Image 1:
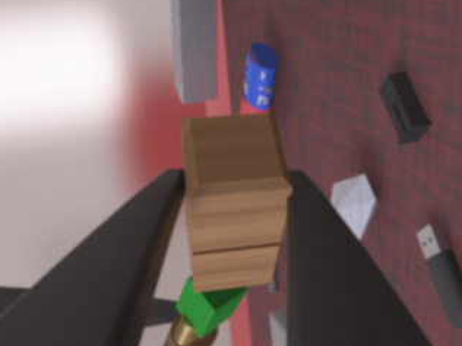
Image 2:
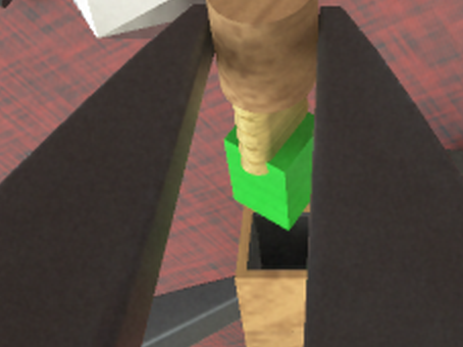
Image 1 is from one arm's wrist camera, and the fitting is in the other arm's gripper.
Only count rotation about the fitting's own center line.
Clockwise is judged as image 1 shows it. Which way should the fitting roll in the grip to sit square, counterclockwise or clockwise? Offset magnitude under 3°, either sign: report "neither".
Clockwise
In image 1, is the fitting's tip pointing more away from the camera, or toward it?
Toward
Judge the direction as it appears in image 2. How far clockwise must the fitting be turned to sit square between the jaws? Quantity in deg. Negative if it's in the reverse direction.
-31
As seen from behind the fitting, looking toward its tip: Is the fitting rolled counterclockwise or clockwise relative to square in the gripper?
Clockwise
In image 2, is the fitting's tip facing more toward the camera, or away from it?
Away
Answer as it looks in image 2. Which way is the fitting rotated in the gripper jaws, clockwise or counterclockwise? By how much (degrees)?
31° clockwise
